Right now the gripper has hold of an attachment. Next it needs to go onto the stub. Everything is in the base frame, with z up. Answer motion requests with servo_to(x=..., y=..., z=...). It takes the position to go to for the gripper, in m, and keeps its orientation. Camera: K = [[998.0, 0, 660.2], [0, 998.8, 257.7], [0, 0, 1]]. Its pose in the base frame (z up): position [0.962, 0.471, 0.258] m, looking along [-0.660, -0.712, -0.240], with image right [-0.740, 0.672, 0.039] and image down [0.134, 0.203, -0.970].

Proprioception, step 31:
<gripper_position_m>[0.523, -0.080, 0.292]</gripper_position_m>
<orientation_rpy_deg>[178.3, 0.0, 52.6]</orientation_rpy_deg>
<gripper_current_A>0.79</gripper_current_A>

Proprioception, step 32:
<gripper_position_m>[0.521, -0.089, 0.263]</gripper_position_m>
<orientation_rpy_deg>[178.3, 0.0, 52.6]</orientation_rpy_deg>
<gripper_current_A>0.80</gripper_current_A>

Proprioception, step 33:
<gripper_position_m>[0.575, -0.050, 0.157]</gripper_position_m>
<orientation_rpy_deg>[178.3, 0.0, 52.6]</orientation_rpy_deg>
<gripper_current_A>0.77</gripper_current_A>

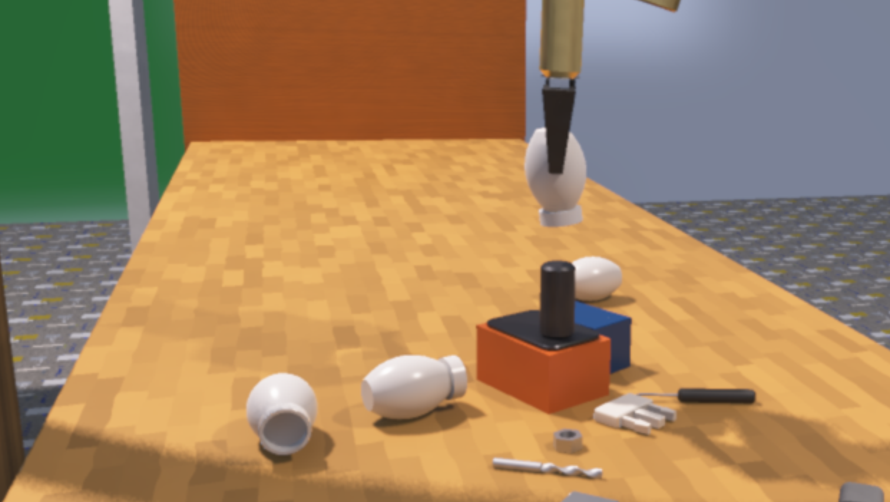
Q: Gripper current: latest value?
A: 0.77 A
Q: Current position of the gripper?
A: [0.575, -0.050, 0.157]
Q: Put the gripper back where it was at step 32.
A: servo_to(x=0.521, y=-0.089, z=0.263)
